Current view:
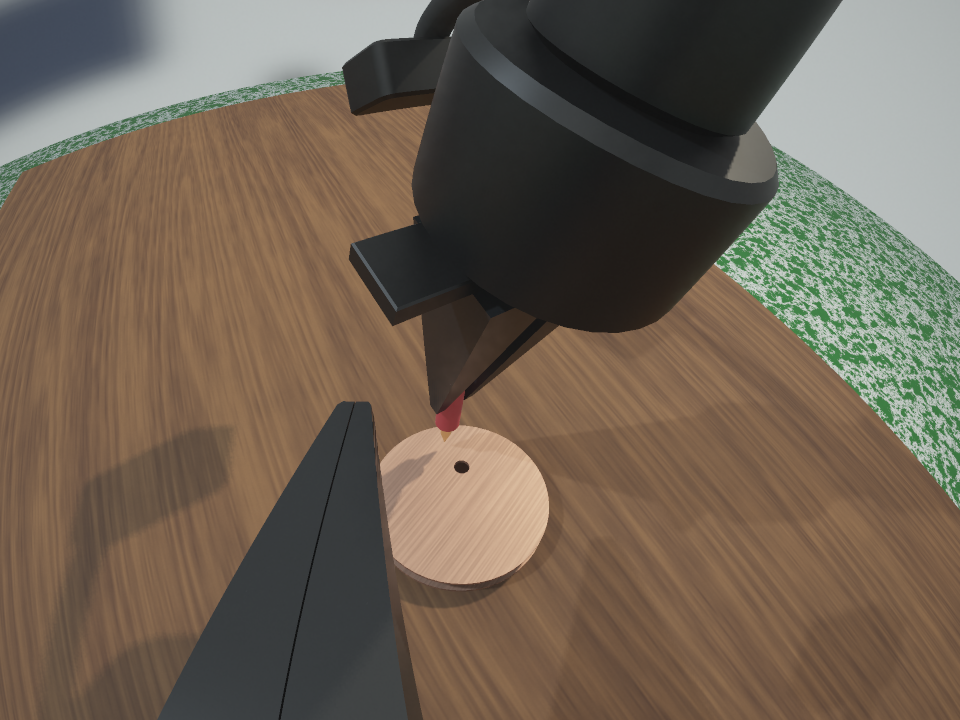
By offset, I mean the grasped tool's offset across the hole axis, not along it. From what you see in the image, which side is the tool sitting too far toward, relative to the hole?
The left
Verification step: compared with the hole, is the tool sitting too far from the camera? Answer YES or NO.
YES
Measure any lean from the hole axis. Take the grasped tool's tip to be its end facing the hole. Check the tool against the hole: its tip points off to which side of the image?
Left
